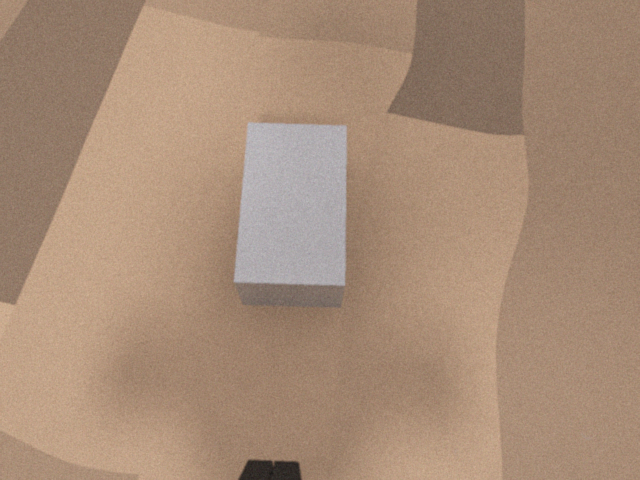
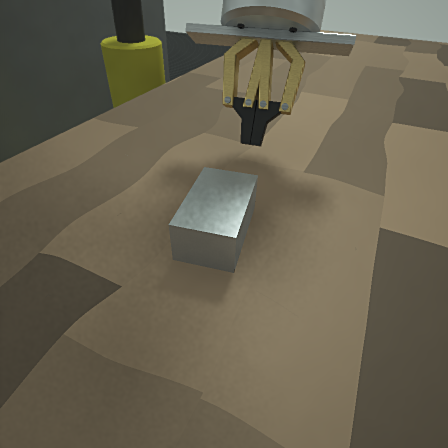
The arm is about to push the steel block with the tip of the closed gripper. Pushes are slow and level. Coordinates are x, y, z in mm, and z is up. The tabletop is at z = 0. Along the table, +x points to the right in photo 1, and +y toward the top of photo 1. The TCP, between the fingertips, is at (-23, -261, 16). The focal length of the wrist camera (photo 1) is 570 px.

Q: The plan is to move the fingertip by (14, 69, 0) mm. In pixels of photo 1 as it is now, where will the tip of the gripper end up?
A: (324, 246)

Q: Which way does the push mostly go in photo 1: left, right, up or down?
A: up

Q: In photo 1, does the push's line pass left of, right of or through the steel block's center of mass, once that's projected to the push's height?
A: Right of it

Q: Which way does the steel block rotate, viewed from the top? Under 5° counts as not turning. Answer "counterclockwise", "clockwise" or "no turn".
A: counterclockwise

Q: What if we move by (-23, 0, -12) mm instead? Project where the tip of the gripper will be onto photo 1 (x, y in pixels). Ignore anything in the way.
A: (196, 479)

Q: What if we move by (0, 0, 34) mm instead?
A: (261, 479)

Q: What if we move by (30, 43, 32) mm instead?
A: (389, 295)

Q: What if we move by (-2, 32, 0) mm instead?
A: (267, 361)

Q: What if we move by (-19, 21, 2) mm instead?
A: (207, 399)
